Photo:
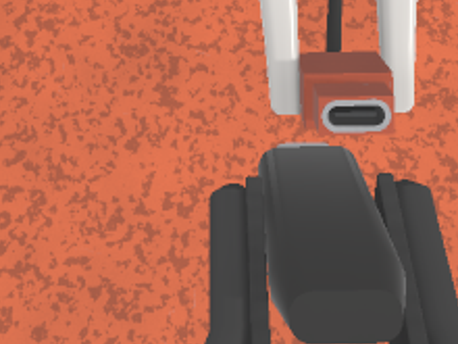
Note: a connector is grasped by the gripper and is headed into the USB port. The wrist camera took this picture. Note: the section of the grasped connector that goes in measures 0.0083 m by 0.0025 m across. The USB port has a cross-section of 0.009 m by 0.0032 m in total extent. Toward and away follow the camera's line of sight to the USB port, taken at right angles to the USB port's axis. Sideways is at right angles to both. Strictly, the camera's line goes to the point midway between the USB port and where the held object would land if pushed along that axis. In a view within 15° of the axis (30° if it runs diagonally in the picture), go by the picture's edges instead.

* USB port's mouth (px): [356, 115]
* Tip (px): [302, 150]
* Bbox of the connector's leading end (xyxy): [275, 141, 330, 159]

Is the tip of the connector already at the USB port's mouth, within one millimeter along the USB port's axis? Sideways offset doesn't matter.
No
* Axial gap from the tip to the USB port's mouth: 6 mm
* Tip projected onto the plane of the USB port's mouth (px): [299, 138]
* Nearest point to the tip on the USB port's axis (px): [362, 127]

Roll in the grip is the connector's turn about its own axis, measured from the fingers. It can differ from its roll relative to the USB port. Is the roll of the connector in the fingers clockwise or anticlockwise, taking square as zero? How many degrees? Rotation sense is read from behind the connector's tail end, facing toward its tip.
0°
